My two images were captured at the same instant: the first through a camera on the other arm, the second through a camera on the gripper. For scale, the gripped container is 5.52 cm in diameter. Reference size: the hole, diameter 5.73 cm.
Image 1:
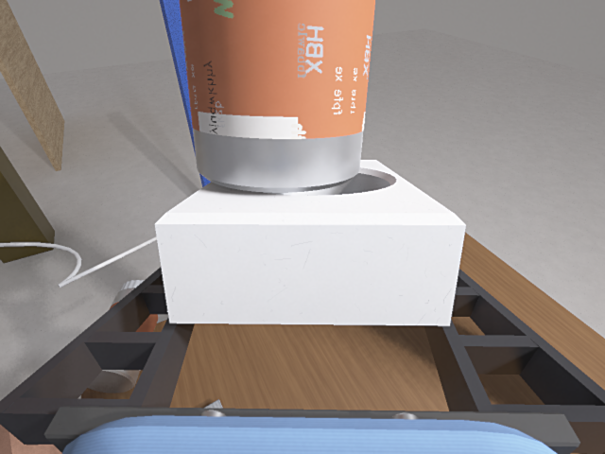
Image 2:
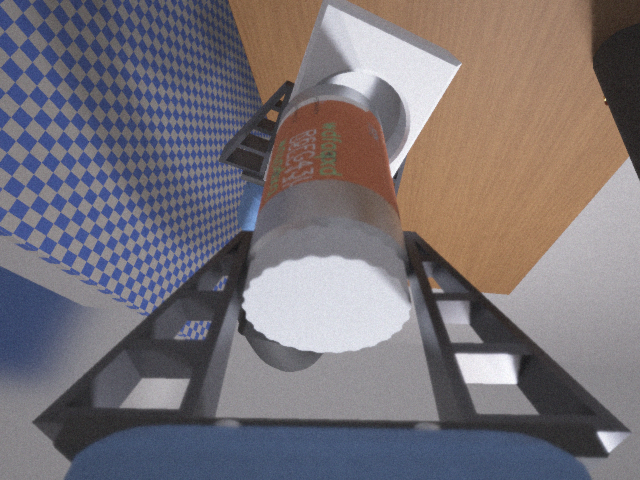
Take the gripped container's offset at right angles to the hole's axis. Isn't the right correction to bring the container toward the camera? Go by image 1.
No

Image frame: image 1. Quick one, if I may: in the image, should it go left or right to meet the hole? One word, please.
right

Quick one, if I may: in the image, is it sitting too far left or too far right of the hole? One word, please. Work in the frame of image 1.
left

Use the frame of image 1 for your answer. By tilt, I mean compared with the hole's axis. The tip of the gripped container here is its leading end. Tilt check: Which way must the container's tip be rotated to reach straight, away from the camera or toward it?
The tip must be rotated 5° toward the camera.

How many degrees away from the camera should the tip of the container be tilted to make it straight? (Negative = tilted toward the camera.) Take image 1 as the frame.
-5°
